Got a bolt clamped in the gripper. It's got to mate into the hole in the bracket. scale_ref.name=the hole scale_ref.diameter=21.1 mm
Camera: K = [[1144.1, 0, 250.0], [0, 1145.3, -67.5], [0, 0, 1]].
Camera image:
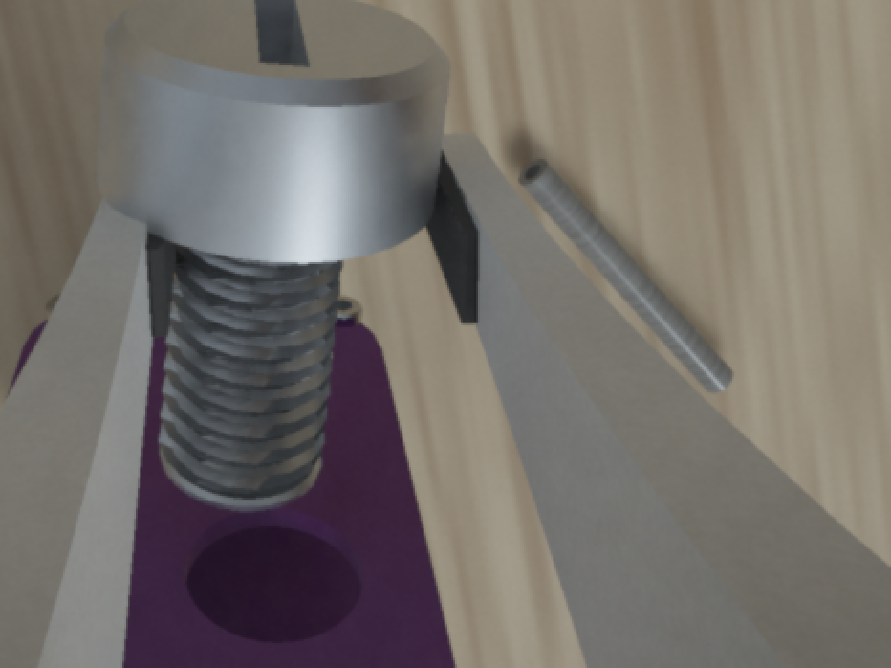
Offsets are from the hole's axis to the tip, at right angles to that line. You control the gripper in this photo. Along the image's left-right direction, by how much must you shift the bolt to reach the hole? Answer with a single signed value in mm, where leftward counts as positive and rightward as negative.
-4.4 mm
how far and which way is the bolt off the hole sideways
4.4 mm left
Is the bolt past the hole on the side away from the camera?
Yes
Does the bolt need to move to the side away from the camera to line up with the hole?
No
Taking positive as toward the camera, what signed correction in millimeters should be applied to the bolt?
+3.7 mm
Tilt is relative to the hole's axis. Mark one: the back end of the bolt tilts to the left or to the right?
right
